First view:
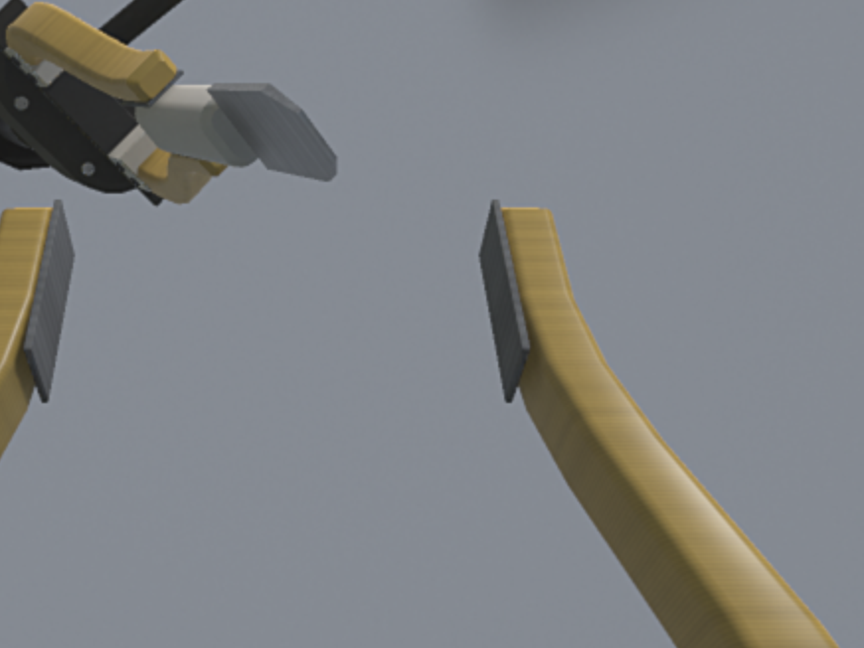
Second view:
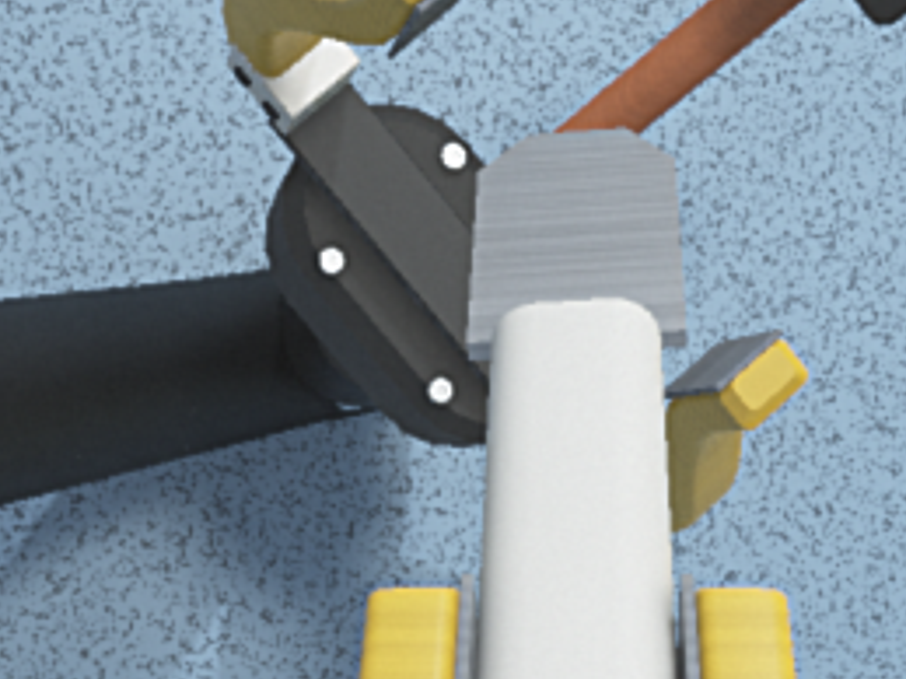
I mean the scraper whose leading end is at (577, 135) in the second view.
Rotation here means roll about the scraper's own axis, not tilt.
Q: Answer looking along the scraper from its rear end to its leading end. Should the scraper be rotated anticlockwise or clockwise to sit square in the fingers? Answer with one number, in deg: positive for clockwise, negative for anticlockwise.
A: 4.4

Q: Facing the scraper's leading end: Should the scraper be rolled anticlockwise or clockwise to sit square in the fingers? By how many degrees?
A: Anticlockwise, 4.4°
